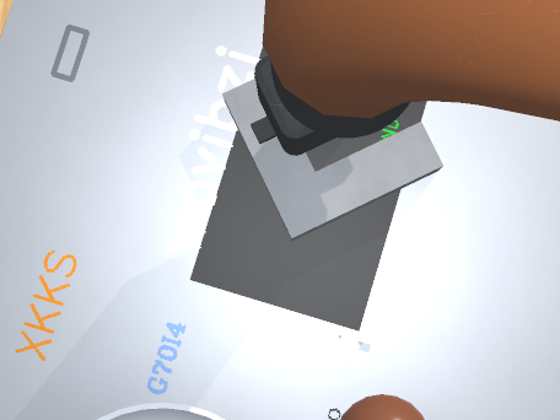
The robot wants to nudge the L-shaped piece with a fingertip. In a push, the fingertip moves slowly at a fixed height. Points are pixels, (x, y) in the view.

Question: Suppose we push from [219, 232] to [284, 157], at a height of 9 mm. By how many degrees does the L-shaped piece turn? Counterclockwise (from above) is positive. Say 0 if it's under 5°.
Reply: -10
